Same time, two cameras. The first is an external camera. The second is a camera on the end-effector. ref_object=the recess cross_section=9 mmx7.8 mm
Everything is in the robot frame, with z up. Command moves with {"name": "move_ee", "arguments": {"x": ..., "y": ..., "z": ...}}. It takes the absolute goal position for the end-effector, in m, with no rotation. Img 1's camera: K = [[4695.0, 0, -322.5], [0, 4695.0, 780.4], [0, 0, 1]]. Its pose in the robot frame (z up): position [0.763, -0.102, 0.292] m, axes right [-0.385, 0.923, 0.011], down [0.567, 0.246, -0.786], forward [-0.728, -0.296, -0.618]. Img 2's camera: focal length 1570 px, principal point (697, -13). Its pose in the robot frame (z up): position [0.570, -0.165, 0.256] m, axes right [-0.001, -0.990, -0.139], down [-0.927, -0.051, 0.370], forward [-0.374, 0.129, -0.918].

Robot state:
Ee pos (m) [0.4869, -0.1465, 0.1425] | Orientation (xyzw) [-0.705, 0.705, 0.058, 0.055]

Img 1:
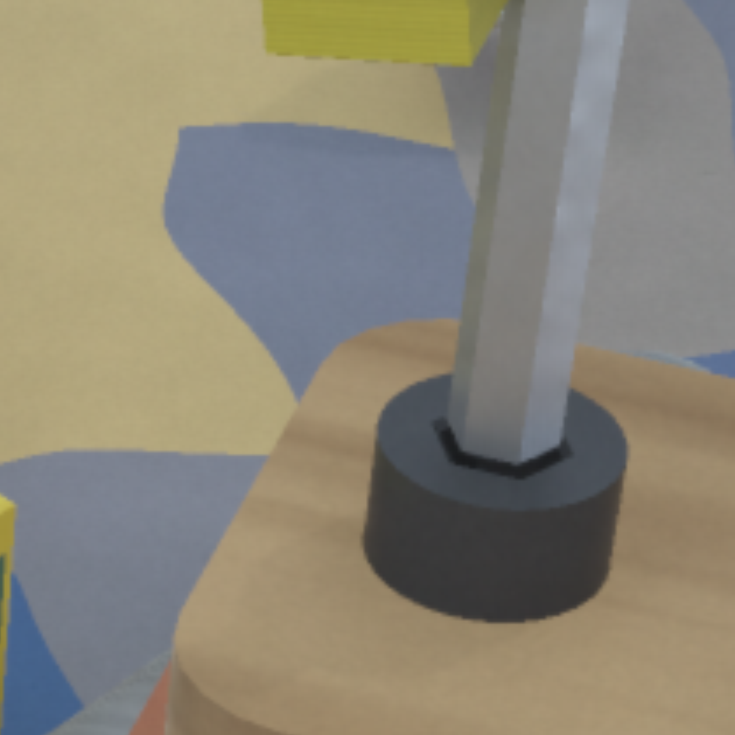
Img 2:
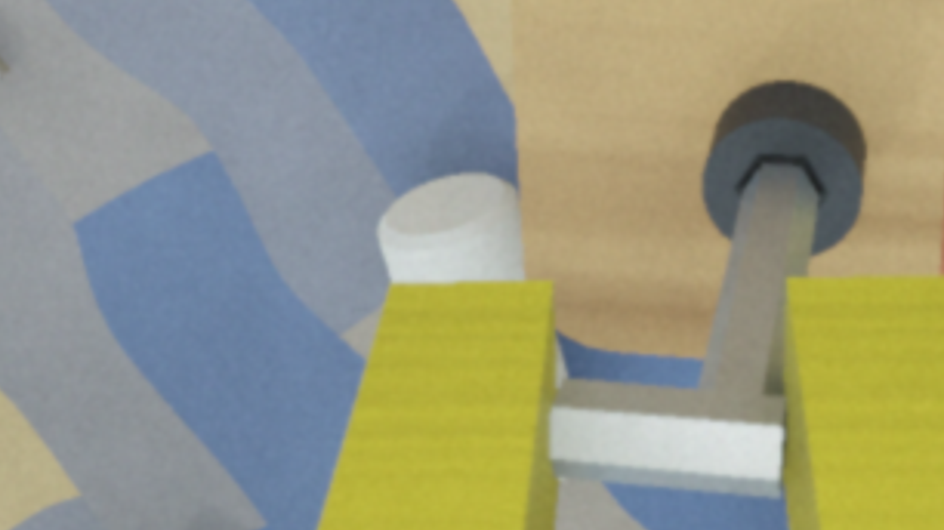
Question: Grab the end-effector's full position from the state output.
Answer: [0.4869, -0.1465, 0.1425]

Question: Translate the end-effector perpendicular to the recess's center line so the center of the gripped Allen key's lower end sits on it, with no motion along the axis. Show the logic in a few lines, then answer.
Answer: Now at [0.4869, -0.1465, 0.1425]
Move by [-0.0001, 0.0000, 0.0000]
x: 0.4869 - 0.0001 = 0.4868
y: -0.1465 + 0.0000 = -0.1465
z: 0.1425 + 0.0000 = 0.1425
=> {"name": "move_ee", "arguments": {"x": 0.4868, "y": -0.1465, "z": 0.1425}}
